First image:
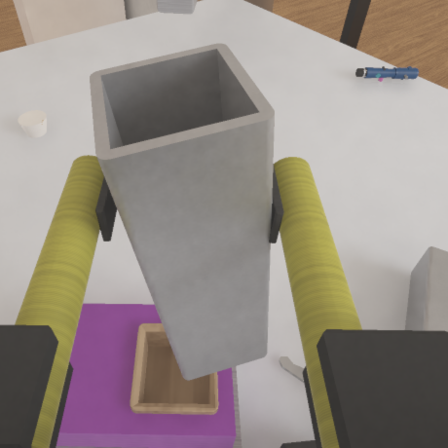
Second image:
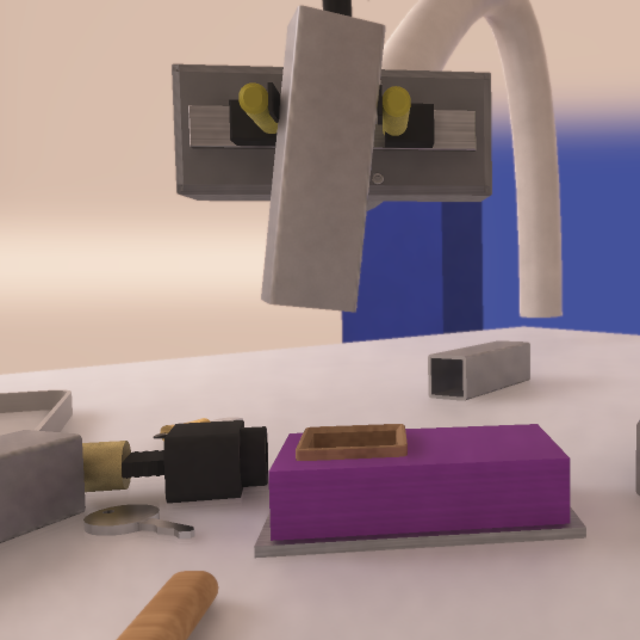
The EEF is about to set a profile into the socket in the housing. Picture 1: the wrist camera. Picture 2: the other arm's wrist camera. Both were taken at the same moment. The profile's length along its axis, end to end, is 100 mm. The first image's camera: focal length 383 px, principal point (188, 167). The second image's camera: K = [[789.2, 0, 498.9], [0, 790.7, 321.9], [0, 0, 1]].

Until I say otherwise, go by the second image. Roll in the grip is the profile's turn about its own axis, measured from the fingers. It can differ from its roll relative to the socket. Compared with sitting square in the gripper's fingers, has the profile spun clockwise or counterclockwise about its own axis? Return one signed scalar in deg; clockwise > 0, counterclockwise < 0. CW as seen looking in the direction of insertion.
-14
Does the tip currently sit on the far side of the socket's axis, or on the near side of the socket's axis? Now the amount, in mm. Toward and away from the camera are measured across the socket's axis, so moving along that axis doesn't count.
5 mm to the far side
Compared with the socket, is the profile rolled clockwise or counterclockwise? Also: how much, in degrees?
14° counterclockwise
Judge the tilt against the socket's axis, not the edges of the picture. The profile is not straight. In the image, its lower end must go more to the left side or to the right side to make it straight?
right
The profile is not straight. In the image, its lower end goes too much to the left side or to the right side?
left
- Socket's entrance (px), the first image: (175, 363)
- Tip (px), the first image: (214, 326)
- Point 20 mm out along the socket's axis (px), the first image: (174, 345)
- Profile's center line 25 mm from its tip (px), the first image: (208, 291)
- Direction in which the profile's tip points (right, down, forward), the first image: [0.13, 0.72, 0.68]
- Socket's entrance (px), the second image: (353, 435)
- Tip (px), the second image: (307, 305)
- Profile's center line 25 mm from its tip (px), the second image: (314, 236)
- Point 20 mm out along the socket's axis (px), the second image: (352, 380)
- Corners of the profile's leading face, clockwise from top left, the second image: (260, 299), (340, 306), (357, 312), (269, 304)
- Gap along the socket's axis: 47 mm
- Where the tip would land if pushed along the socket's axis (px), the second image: (310, 434)
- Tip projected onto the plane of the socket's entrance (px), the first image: (210, 374)
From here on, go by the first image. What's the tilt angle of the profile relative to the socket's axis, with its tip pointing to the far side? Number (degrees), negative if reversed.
1
